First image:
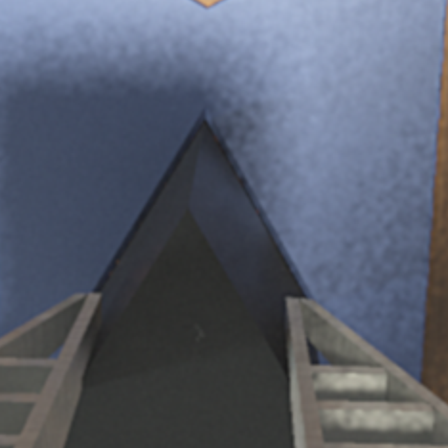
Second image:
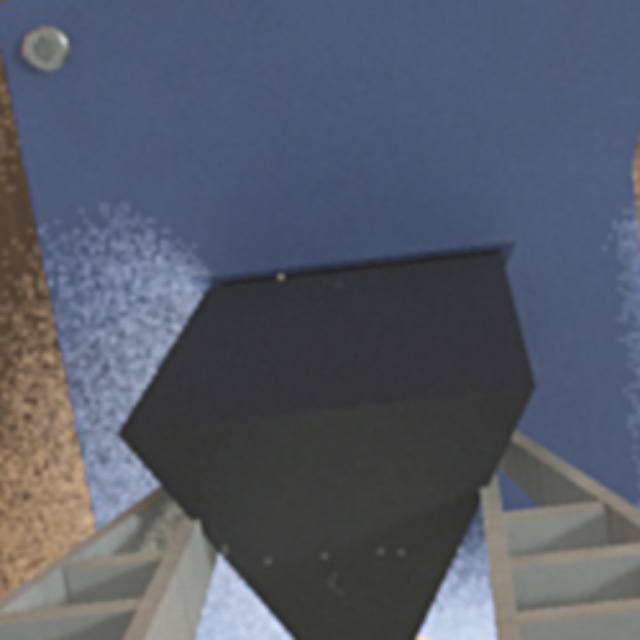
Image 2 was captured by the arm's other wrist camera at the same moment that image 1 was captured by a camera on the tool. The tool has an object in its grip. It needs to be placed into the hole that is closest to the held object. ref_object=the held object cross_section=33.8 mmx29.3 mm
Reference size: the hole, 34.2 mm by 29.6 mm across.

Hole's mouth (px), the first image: (203, 243)
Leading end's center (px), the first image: (203, 244)
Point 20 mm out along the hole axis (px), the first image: (197, 293)
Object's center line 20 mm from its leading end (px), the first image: (196, 296)
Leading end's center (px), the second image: (365, 351)
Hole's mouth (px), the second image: (365, 350)
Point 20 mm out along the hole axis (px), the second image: (355, 418)
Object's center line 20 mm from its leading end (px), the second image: (356, 417)
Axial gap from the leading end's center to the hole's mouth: 0 mm
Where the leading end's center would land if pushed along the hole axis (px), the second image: (365, 350)
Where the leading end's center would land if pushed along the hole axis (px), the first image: (203, 243)
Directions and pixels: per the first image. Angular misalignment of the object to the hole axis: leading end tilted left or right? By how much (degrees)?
0.3° right
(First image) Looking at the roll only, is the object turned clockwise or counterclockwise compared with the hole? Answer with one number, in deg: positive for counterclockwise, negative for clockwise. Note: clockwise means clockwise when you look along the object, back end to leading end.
0.0
